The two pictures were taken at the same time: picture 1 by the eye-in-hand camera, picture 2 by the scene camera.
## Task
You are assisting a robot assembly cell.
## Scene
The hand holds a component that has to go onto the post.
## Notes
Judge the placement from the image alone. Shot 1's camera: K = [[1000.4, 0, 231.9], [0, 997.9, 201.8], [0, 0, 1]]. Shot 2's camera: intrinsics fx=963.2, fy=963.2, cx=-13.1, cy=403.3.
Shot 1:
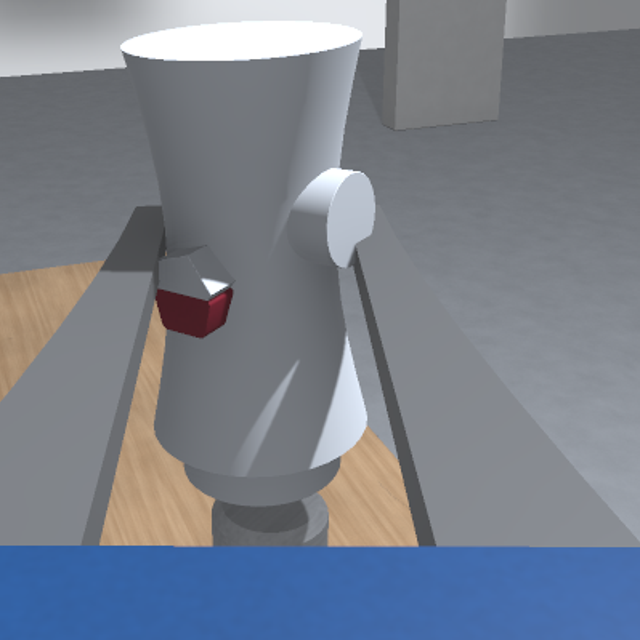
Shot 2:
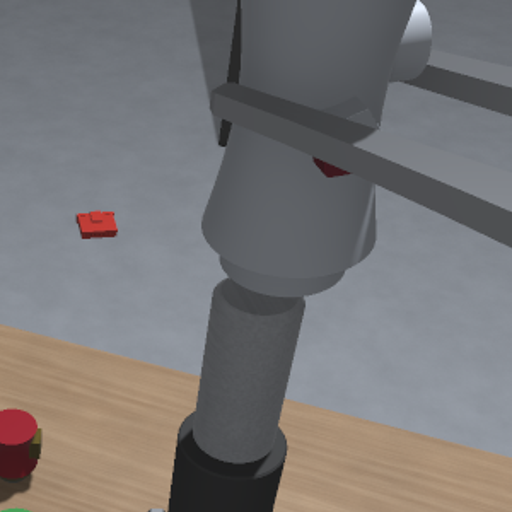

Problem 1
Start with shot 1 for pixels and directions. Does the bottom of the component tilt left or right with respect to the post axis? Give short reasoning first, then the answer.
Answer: Bottom at (262, 460)
50 mm back along its center line: (249, 204)
If it were straight, that would be at (260, 204)
The difference has a component of 11.1 px left
At about 5.92 px/mm, that's 11.1 / 5.92 = 1.9 mm
Its top leans asin(1.9 / 50) = 2° that way, so its bottom points right
Answer: Right

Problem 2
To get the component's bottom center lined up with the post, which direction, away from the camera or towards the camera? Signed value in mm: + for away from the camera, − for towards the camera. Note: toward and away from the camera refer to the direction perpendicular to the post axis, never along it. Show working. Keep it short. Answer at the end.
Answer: Shot 1: bottom at (262, 460), post at (269, 502)
Shot 2: bottom at (281, 260), post at (259, 292)
Let g be the gap along the axis, d the offset away from shot 1's camera, and s the offset to the right in shot 1
s ≈ -1.4 mm
In shot 1 it looks 7.4 mm out along the axis: 0.82 g + 0.58 d = 7.4
In shot 2 it looks 3.6 mm across the axis (right is positive): -0.88 d + 0.47 s = 3.6
Solving: g = 12.4 mm, d = -4.8 mm
Answer: +4.8

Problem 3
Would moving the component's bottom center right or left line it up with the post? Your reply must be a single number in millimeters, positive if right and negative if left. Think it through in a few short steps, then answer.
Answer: Bottom at (262, 460), post at (269, 502)
Gap along the axis ≈ 12.5 mm
Pushed straight on, it lands at (262, 517)
Its miss has a component of 7.5 px left
Scale that way ≈ 5.24 px/mm
Offset = 7.5 / 5.24 = 1.4 mm
Answer: +1.4
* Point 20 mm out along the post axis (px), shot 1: (269, 411)
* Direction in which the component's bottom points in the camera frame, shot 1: [0.05, 0.95, 0.31]
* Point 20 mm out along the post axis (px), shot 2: (272, 223)
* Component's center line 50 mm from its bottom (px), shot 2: (316, 55)
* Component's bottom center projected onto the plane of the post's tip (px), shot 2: (273, 302)
